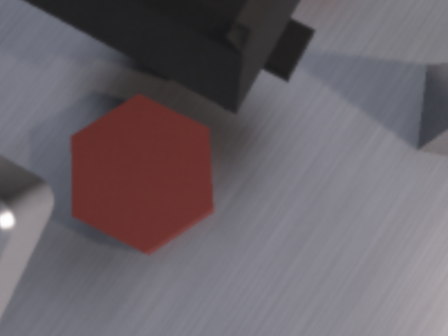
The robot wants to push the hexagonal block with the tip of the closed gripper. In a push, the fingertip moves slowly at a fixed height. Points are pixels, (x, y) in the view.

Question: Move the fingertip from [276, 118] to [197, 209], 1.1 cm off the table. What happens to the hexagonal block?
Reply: It slides, and turns clockwise by about 20° (seen from above).
